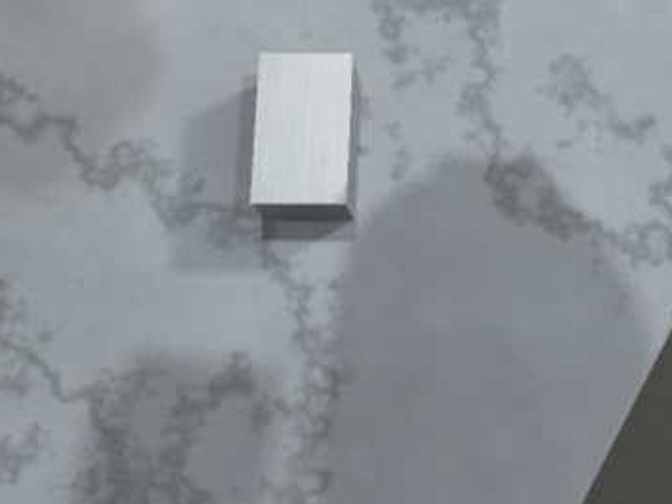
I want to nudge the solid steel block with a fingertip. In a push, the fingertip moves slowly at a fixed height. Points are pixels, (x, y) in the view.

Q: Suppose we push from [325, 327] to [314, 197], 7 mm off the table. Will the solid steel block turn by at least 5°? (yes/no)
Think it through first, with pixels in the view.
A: In the view, it goes mostly up.
The center of mass is at [307, 137]. Projected to the push's height, it's at [309, 141].
The push's line passes through the center of mass.
Pushing up, through the center of mass, slides it with almost no turn.
Answer: no
